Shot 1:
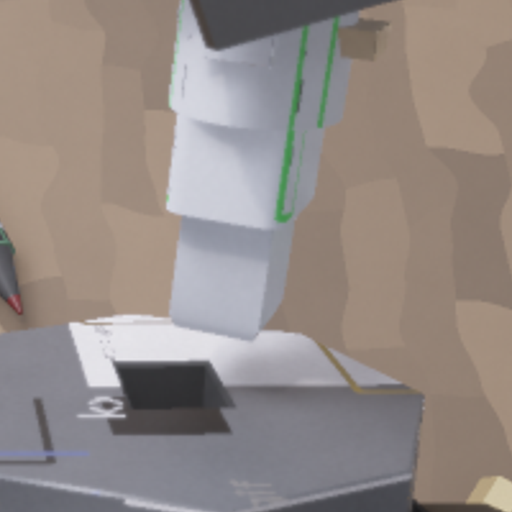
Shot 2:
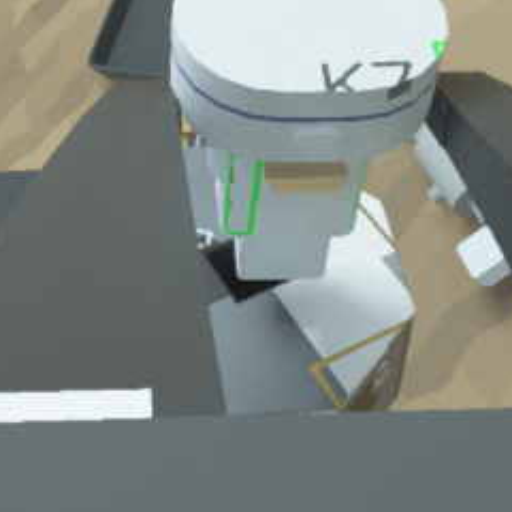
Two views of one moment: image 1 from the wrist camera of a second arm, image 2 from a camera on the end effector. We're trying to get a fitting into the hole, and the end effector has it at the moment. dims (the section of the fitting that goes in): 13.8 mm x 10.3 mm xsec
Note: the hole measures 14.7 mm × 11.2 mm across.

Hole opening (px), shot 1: (171, 383)
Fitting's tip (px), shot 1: (225, 319)
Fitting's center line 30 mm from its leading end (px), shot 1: (261, 65)
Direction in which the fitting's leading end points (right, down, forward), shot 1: [-0.07, 0.94, 0.32]
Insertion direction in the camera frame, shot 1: [0.00, 0.95, 0.31]
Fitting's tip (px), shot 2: (276, 255)
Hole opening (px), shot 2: (258, 260)
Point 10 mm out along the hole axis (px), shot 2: (260, 221)
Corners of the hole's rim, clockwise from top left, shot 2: (204, 252), (277, 221), (312, 267), (237, 301)
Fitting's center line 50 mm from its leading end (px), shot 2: (305, 39)
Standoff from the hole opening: 8 mm
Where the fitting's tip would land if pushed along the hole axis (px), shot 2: (274, 286)
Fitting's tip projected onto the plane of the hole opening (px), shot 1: (221, 384)
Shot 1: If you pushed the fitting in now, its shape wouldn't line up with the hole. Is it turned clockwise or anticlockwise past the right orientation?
It's turned clockwise past it.
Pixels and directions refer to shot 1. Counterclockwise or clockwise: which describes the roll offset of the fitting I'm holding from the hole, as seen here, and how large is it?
Clockwise, 25°.
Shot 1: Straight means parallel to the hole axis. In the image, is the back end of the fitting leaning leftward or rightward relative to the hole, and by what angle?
Rightward, 4°
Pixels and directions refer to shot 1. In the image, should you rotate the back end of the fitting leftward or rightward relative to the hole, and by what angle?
Leftward, 4°
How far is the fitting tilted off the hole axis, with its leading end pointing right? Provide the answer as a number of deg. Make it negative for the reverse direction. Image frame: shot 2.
-2
